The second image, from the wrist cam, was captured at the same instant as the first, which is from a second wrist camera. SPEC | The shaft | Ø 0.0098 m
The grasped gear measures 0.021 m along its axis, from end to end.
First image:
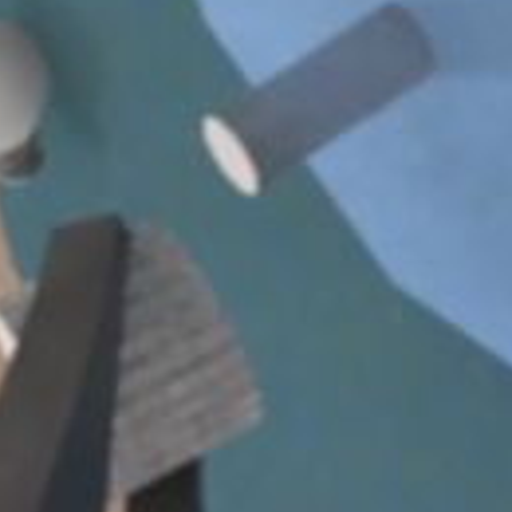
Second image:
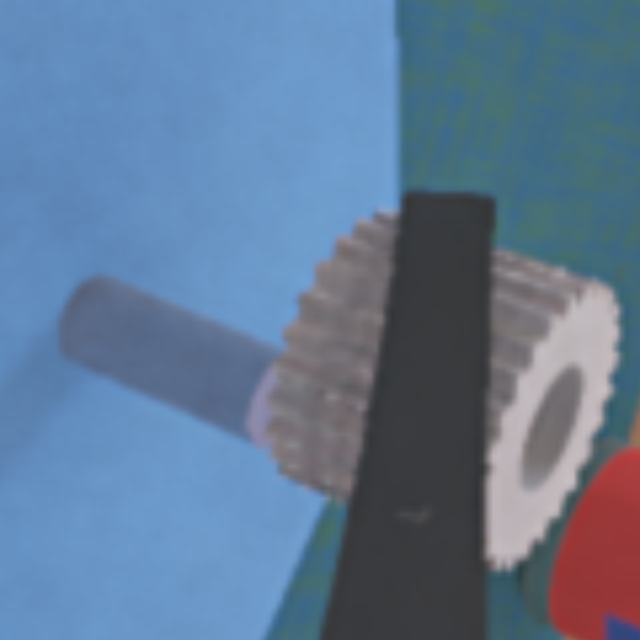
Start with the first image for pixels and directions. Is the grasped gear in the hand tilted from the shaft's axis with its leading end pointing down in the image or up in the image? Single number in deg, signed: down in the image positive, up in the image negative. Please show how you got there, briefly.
Leading end at [202, 322]
10 mm back along its center line: [124, 364]
If it were straight, that would be at [129, 371]
The difference has a component of 8.8 px up in the image
At about 8.97 px/mm, that's 8.8 / 8.97 = 1.0 mm
Its rear end leans asin(1.0 / 10) = 6° that way, so its leading end points down in the image
Answer: 6

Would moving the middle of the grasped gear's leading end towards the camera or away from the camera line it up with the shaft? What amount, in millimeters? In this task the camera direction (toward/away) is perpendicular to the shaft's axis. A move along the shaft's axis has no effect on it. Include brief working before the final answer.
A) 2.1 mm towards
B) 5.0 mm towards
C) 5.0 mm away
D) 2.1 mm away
The first image: leading end at [202, 322], shaft at [230, 156]
The second image: leading end at [346, 347], shaft at [280, 401]
Let g be the gap along the axis, d the offset away from the first image's camera, and s the offset downward in the first image
s ≈ 13.7 mm
In the first image it looks 12.6 mm out along the axis: 0.95 g + 0.3 d - 0.01 s = 12.6
In the second image it looks -6.7 mm across the axis (down is positive): -0.99 d - 0.13 s = -6.7
Solving: g = 11.8 mm, d = 5.0 mm
Answer: B

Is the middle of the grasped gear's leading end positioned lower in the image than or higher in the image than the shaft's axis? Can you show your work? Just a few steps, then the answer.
Leading end at [202, 322], shaft at [230, 156]
Gap along the axis ≈ 11.9 mm
Pushed straight on, it lands at [286, 265]
Its miss has a component of 122.6 px down in the image
Scale that way ≈ 8.92 px/mm
Offset = 122.6 / 8.92 = 13.7 mm
Answer: Lower

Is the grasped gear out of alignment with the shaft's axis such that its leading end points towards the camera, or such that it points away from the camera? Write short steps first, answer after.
If it were straight, the grasped gear would be seen about 77° from end-on
It's seen about 78° from end-on
Its rear end leans 78 - 77 = 1° away from the camera, so its leading end points towards the camera
Answer: Towards
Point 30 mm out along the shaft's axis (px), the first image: [4, 303]
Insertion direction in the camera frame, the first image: [0.82, -0.55, 0.17]
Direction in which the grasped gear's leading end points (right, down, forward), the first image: [0.87, -0.47, 0.15]
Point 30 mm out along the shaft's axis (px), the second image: [543, 515]
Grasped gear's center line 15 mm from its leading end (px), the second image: [494, 405]
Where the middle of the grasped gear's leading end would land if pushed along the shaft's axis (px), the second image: [241, 304]
